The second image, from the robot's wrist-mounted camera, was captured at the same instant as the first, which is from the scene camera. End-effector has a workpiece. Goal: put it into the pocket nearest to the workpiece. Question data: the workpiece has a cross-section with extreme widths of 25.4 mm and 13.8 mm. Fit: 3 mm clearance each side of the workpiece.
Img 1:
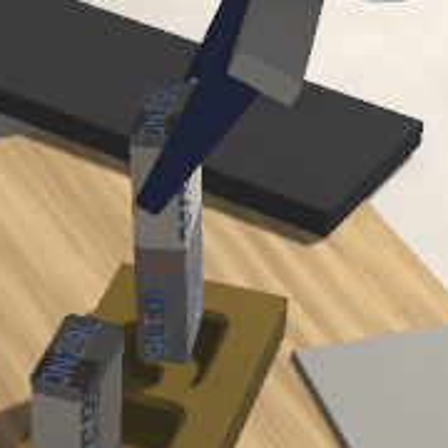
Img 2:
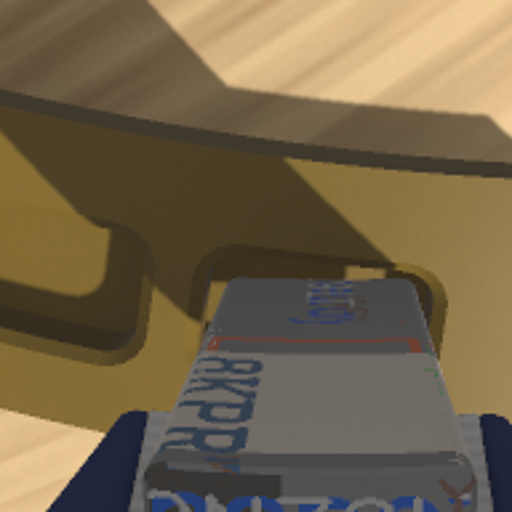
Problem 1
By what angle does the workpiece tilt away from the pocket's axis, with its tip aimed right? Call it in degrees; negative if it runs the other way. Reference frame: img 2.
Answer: 0.0

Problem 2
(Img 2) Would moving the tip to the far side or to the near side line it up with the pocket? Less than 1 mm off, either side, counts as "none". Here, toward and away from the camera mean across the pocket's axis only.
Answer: Far side

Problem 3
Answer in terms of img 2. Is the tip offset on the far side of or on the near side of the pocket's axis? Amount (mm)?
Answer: 1.8 mm to the near side

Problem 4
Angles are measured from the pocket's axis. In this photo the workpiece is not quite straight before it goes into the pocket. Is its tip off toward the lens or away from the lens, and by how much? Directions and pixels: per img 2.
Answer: Away from the lens, 3.2°

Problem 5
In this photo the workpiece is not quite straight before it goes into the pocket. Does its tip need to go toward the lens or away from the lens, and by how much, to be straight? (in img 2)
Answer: Toward the lens, 3.2°

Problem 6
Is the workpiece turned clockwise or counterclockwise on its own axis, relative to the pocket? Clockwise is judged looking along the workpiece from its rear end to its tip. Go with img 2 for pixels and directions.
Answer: Counterclockwise

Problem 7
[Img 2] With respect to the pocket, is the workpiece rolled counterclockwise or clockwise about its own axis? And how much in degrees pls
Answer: 7.2° counterclockwise
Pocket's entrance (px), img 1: x=176, y=344
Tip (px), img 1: x=170, y=334
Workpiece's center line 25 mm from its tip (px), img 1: x=169, y=257
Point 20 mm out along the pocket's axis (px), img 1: x=179, y=283
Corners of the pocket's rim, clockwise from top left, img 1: x=158, y=303, x=228, y=318, x=194, y=387, x=122, y=371
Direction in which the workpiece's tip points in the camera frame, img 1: [0.03, 0.72, 0.70]
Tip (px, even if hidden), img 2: x=320, y=323
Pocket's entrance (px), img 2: x=314, y=329
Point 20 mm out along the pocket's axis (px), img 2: x=311, y=379
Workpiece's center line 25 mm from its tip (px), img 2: x=317, y=378
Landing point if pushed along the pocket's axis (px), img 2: x=320, y=318
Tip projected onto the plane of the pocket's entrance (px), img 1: x=170, y=341

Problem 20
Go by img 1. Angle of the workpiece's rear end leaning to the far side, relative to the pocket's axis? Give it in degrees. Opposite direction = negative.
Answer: 0.6
